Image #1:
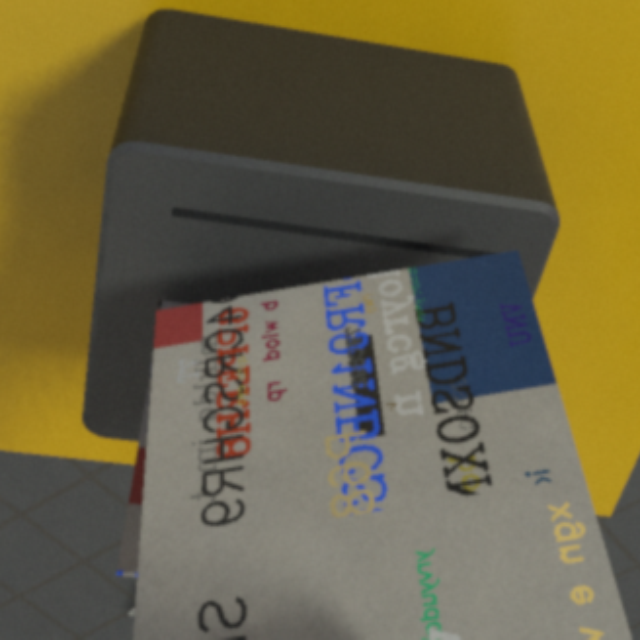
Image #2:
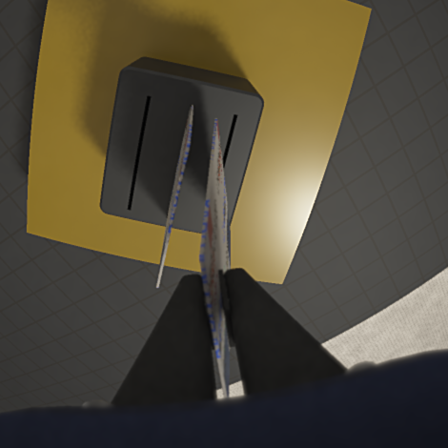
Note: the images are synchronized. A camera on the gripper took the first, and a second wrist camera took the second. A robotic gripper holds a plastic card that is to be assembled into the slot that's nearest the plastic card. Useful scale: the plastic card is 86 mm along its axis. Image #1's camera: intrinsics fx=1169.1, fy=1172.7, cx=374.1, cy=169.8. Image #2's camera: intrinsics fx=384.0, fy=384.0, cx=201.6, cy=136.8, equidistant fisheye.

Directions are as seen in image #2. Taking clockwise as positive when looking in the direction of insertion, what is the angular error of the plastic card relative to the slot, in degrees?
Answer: -20°

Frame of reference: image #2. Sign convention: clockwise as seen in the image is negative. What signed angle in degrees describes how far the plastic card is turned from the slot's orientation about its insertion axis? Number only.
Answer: 20

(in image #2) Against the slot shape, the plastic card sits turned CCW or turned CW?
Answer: CCW

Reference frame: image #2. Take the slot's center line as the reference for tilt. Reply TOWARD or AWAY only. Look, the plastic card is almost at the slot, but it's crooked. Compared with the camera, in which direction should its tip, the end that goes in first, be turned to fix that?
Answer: AWAY

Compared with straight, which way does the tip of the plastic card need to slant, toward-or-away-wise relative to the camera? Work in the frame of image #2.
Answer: Away from the camera

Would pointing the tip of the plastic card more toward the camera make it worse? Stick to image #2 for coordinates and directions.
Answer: Yes

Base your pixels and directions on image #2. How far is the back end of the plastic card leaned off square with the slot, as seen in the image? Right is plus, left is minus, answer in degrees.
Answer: -4°

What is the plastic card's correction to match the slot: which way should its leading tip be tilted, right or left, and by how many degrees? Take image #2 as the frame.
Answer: Left, 4 degrees

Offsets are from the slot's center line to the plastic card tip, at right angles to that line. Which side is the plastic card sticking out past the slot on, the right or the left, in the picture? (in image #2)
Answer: right

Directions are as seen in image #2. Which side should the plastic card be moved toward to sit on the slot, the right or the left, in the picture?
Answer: left

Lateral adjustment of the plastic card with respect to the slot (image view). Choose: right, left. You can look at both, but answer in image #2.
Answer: Left

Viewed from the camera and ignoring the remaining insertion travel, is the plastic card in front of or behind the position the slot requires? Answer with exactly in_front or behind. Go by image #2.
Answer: in_front
